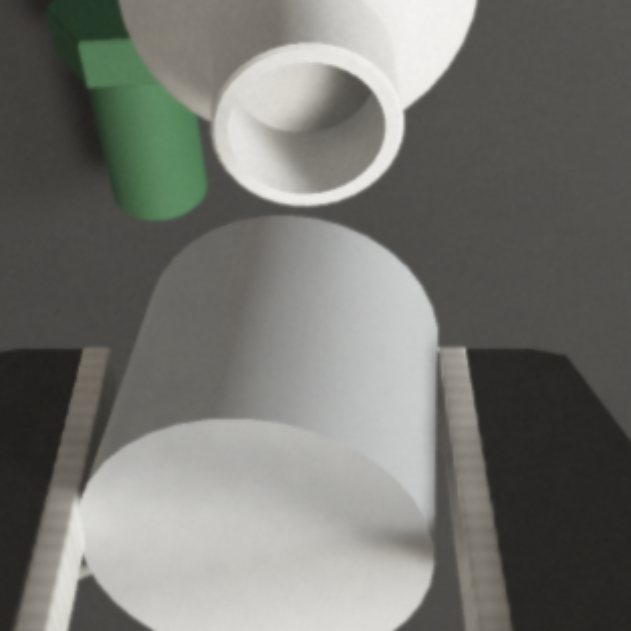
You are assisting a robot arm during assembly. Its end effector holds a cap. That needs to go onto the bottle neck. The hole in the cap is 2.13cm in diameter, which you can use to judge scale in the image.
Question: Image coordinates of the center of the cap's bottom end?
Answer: (292, 340)

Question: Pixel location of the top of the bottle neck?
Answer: (307, 131)

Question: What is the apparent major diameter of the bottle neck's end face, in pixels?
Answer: 193 px

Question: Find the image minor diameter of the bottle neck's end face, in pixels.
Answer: 161 px

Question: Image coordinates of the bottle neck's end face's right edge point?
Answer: (403, 127)

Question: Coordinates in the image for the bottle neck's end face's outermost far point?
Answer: (310, 207)

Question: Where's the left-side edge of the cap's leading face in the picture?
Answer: (150, 335)

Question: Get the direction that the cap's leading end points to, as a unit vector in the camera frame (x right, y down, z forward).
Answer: [0.10, -0.66, 0.74]

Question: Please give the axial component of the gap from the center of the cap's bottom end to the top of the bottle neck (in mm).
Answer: 29.2 mm

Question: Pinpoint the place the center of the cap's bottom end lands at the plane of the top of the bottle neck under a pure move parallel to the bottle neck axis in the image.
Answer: (284, 132)

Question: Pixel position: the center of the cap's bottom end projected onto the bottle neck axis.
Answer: (319, 338)

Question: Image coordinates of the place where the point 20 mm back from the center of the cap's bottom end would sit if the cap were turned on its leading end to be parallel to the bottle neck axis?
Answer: (299, 535)

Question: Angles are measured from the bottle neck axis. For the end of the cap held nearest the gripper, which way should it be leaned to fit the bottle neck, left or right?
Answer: right

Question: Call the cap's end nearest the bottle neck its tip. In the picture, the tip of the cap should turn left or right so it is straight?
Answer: left

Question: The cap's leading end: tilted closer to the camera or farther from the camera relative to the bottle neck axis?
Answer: farther
